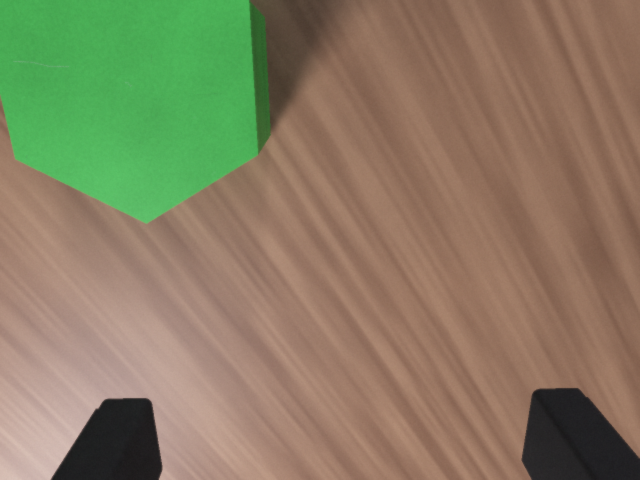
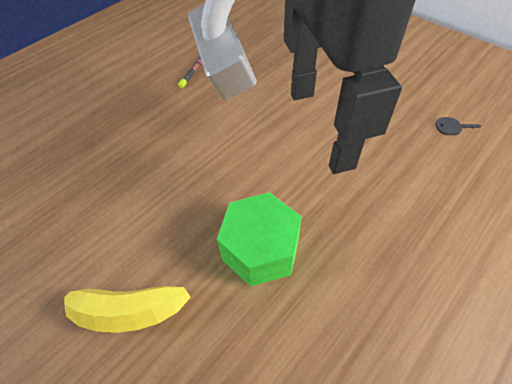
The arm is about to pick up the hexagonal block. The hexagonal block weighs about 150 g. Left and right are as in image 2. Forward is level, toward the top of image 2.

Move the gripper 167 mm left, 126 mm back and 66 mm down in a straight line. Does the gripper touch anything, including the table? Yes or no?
No
